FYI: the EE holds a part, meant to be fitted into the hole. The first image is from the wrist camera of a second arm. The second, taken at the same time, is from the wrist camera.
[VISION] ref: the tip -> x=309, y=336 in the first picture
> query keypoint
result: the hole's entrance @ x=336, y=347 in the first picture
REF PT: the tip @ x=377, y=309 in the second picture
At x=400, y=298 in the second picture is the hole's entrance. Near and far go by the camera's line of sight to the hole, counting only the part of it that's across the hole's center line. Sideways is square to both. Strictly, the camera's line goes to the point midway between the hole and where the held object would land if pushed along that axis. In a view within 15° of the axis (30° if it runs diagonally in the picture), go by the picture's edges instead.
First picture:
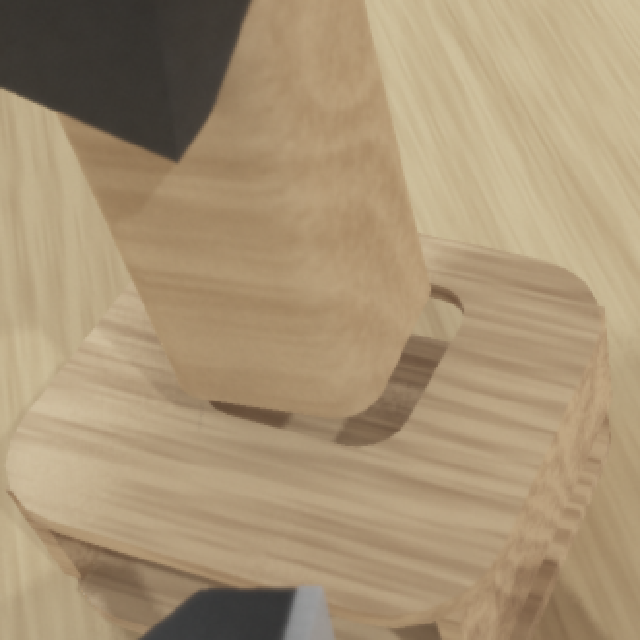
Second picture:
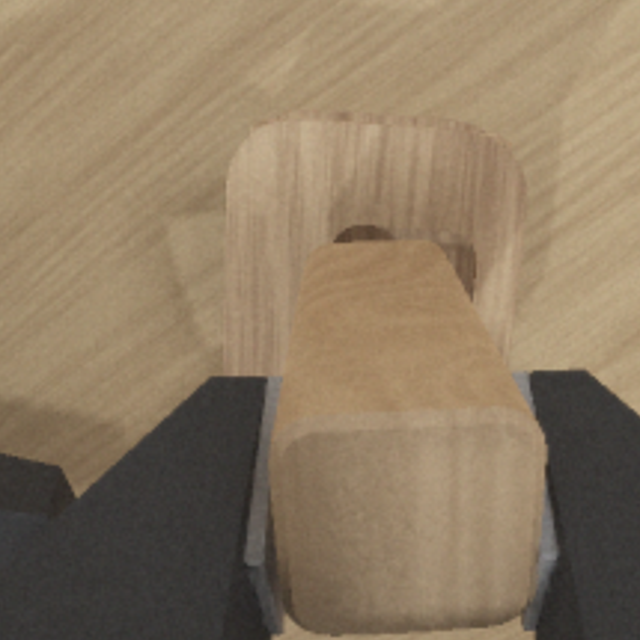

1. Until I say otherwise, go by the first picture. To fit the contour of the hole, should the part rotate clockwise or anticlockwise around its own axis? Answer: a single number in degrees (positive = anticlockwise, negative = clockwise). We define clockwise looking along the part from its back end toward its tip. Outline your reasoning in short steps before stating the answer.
Across its tip, its midline runs from x=222, y=324 to x=399, y=348
Matched to the hole, that would run from x=226, y=318 to x=395, y=355
So it's rolled about 5° anticlockwise
Answer: -5
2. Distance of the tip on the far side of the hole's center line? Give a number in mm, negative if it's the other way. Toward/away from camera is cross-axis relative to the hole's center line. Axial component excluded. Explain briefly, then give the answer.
The first picture: tip at x=309, y=336, hole at x=336, y=347
The second picture: tip at x=377, y=309, hole at x=400, y=298
Let g be the gap along the axis, d the offset away from the first picture's camera, and s the offset to the right in the first picture
s ≈ -2.7 mm
In the first picture it looks 2.3 mm out along the axis: 0.68 g + 0.73 d + 0.01 s = 2.3
In the second picture it looks -4.3 mm across the axis (right is positive): 0.84 d + 0.54 s = -4.3
Solving: g = 7.1 mm, d = -3.4 mm
Answer: -3.4
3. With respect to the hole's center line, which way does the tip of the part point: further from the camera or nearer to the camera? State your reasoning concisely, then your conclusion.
If it were straight, the part would be seen about 44° from end-on
It's seen about 47° from end-on
Its back end leans 47 - 44 = 3° further from the camera, so its tip points nearer to the camera
Answer: Nearer
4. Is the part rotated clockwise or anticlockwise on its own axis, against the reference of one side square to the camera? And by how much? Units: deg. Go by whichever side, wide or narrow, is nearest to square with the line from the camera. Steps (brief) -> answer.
Across its tip, its midline runs from x=222, y=324 to x=399, y=348
Square to the camera, that would run from x=214, y=366 to x=401, y=307
So it's rolled about 36° clockwise
Answer: 36° clockwise
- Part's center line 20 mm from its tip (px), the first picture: x=267, y=211
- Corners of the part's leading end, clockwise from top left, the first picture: x=261, y=261, x=431, y=282, x=363, y=421, x=179, y=393
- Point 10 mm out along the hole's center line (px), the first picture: x=319, y=294
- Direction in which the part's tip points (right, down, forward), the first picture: [0.06, 0.69, 0.72]
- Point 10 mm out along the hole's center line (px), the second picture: x=401, y=315
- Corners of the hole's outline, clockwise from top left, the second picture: x=331, y=222, x=480, y=233, x=465, y=369, x=324, y=361
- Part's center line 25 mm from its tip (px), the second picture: x=384, y=356
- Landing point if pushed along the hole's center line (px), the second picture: x=377, y=297
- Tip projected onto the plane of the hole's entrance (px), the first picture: x=321, y=372
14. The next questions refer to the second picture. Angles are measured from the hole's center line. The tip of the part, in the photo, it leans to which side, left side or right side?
left
